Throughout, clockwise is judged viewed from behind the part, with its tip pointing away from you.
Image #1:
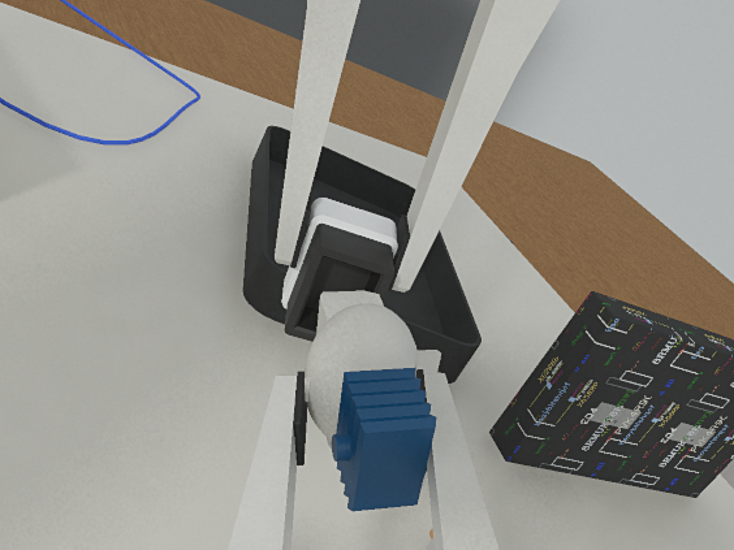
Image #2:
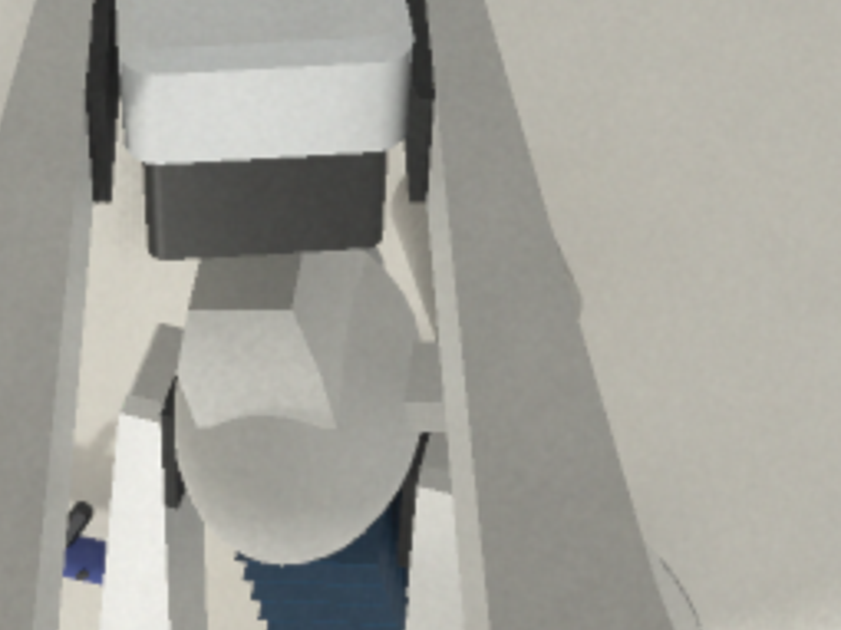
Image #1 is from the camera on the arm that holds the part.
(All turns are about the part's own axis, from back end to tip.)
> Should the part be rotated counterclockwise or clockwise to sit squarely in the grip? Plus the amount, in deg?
Counterclockwise, 7°

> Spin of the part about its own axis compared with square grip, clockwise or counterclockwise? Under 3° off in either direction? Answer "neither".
Clockwise
